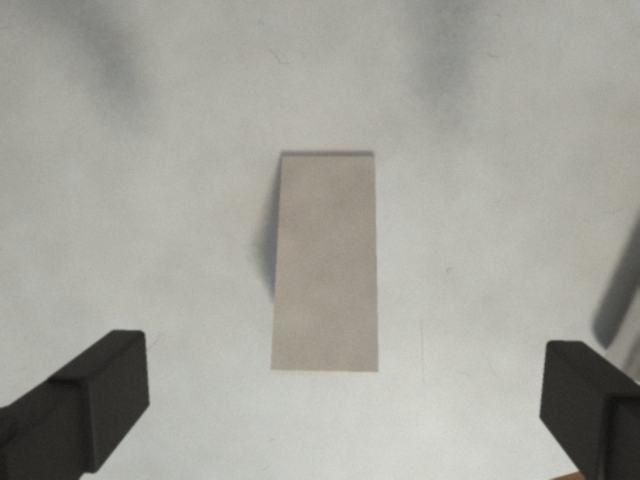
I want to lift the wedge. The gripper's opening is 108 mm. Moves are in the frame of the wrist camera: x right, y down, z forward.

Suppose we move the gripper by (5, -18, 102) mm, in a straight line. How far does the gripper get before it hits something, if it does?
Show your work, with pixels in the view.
Path of the gripper's tip: (340, 374) to (342, 278)
Height above the table: 98 mm to -5 mm
After 99 mm, a finger hits the table at (212, 257).
Answer: About 99 mm
